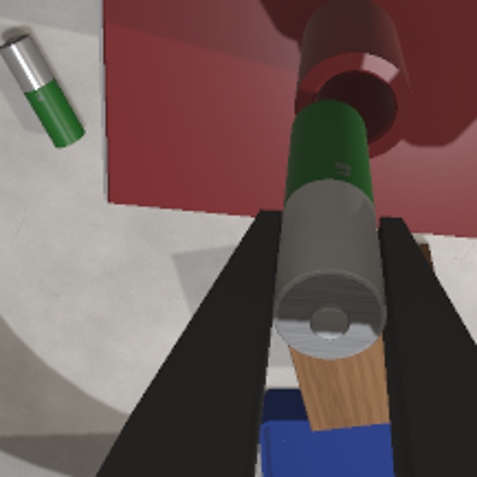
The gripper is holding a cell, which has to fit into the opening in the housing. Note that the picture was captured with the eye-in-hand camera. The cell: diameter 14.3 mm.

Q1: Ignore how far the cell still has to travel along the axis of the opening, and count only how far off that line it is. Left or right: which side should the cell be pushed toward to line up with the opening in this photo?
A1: right
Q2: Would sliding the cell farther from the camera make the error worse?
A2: Yes
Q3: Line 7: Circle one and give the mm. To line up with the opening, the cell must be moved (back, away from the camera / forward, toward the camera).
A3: Forward, toward the camera, 4.9 mm
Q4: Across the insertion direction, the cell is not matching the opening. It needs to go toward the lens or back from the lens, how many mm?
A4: Toward the lens, 4.9 mm.
